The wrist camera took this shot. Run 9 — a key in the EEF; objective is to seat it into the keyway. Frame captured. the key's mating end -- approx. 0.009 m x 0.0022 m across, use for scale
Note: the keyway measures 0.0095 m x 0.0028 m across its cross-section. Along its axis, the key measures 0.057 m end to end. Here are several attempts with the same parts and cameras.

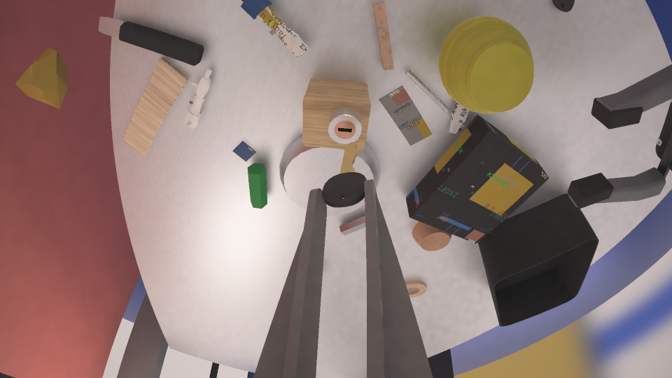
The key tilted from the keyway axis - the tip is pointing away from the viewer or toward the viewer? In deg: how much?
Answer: toward, 0.3°
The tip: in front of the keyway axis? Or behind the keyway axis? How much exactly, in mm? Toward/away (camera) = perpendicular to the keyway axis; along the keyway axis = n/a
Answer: behind, 3 mm
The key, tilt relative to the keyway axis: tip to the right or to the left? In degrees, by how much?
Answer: right, 6.3°
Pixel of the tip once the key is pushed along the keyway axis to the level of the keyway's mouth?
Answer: (352,134)
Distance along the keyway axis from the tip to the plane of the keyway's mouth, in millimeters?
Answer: 12 mm

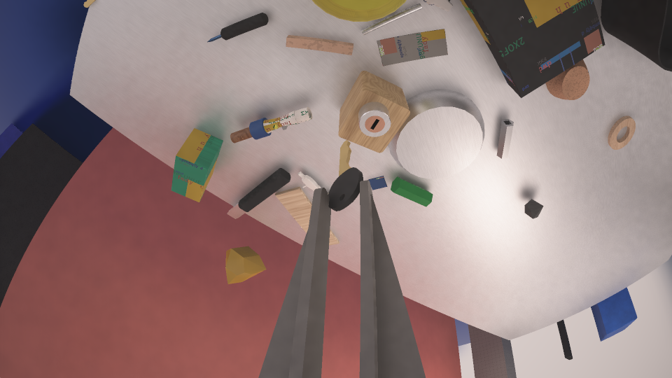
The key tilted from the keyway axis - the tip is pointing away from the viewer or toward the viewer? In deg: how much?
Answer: away, 2.4°
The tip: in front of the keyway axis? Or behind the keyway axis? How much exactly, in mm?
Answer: in front, 4 mm
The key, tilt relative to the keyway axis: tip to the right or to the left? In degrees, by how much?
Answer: 0.0°
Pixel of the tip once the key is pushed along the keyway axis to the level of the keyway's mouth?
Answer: (346,121)
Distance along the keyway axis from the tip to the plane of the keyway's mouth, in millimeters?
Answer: 26 mm

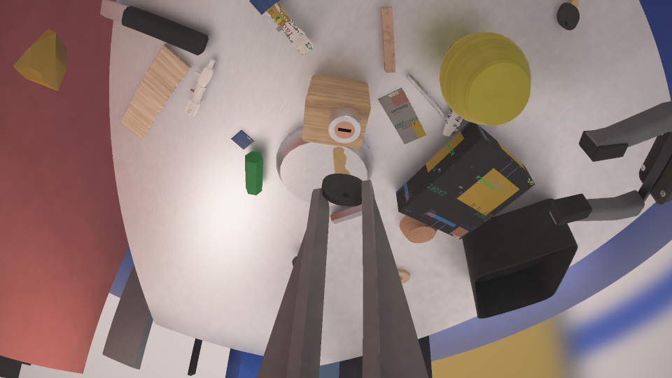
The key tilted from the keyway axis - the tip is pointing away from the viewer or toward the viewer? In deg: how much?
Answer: away, 8.7°
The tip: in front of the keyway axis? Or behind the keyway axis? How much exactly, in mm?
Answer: behind, 2 mm
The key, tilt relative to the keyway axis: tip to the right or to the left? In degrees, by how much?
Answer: left, 5.1°
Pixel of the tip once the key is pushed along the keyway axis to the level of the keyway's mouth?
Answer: (340,132)
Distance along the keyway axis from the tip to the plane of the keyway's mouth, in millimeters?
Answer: 19 mm

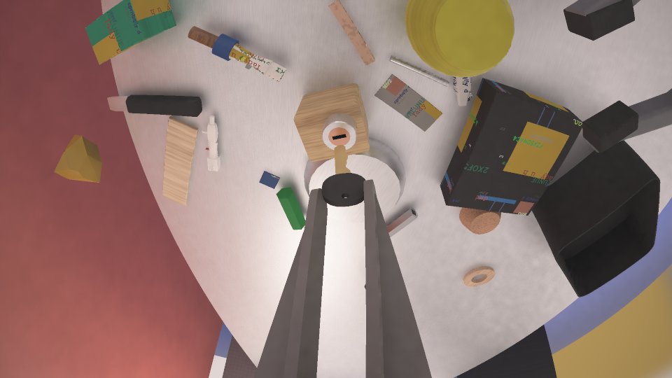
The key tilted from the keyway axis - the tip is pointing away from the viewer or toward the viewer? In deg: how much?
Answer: away, 2.6°
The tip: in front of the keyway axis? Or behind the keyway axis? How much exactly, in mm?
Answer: behind, 3 mm
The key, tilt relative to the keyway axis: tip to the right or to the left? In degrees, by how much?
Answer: left, 5.3°
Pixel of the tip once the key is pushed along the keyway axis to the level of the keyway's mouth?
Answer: (341,140)
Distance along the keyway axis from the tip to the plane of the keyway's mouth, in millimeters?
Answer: 7 mm
